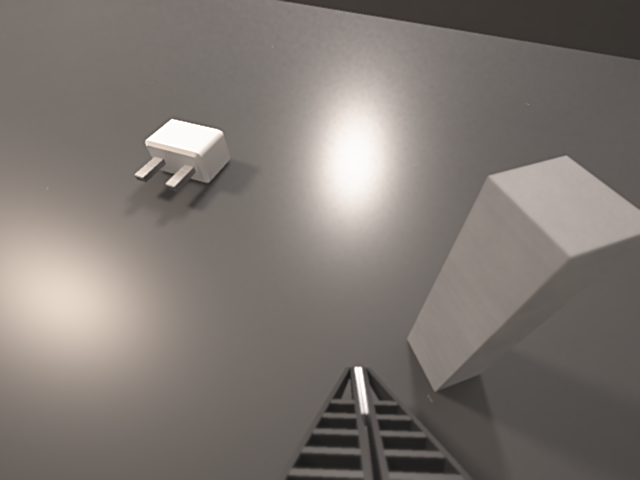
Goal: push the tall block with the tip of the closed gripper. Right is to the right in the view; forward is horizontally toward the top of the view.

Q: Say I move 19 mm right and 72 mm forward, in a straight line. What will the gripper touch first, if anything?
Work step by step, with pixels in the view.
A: Path of the gripper's tip: (357, 372) to (386, 219)
Height above the table: 15 mm to 15 mm
After 36 mm, a finger hits the tall block at (492, 331).
Answer: The tall block
